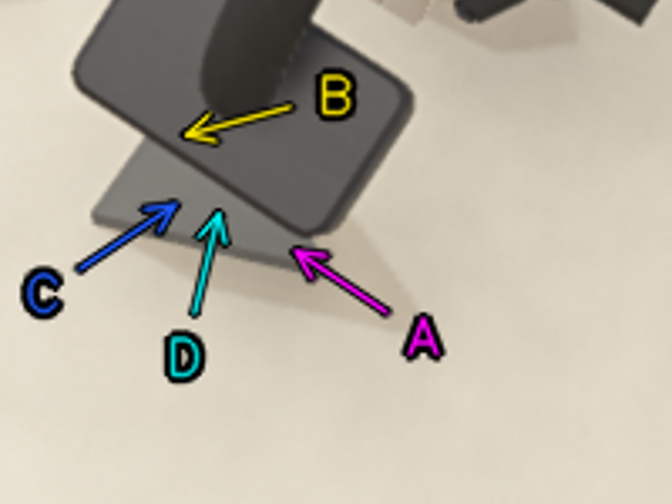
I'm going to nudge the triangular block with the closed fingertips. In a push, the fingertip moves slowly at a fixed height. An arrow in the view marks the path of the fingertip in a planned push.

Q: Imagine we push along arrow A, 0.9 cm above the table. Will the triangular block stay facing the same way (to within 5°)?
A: Yes.
